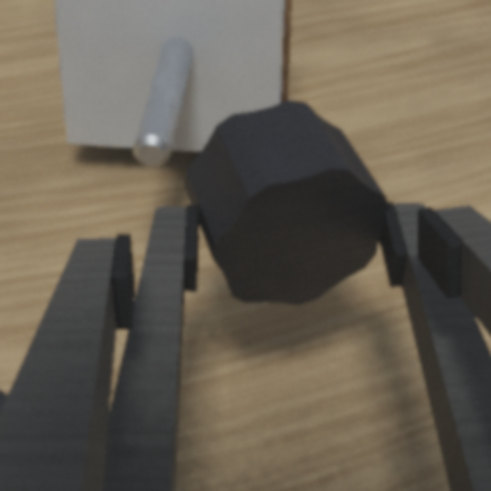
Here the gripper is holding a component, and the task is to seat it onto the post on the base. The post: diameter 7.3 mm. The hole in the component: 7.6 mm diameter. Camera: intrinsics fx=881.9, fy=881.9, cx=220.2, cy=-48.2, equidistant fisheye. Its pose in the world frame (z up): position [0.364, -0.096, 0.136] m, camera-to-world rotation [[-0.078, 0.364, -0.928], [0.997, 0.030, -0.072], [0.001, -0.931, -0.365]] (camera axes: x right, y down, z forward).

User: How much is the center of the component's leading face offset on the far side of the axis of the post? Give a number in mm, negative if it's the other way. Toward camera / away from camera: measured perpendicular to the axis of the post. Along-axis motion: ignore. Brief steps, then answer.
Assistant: Leading end at (266, 170), post at (150, 154)
Gap along the axis ≈ 8.5 mm
Pushed straight on, it lands at (268, 144)
Its miss has a component of 28.8 px closer to the camera
Scale that way ≈ 4.29 px/mm
Offset = 28.8 / 4.29 = 6.7 mm
So: -6.7

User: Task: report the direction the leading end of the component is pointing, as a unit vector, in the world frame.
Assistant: [-0.94, -0.34, 0.05]

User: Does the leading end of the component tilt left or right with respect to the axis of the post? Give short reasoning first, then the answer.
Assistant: Leading end at (266, 170)
20 mm back along its center line: (303, 242)
If it were straight, that would be at (262, 240)
The difference has a component of 42.0 px right
At about 6.13 px/mm, that's 42.0 / 6.13 = 6.9 mm
Its rear end leans asin(6.9 / 20) = 20° that way, so its leading end points left
So: Left

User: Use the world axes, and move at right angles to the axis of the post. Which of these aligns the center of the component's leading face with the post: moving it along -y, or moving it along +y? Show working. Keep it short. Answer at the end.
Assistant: Move right ≈ -21.8 mm, along [0.00, 0.99, -0.14]
Move farther from the camera ≈ 6.7 mm, along [0.00, -0.14, -0.99]
y: -21.8 × 0.99 + 6.7 × -0.14 = -22.5 mm
So: -y

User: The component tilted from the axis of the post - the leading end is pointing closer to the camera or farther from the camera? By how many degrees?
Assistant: 0 degrees

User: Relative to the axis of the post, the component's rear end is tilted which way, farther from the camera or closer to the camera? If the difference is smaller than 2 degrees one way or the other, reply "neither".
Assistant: neither

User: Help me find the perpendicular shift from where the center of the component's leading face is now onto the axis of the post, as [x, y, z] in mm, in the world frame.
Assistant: [0.0, -22.5, -3.7]
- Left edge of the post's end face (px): (138, 152)
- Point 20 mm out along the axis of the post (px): (134, 218)
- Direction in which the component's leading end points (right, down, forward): [-0.26, -0.40, 0.88]
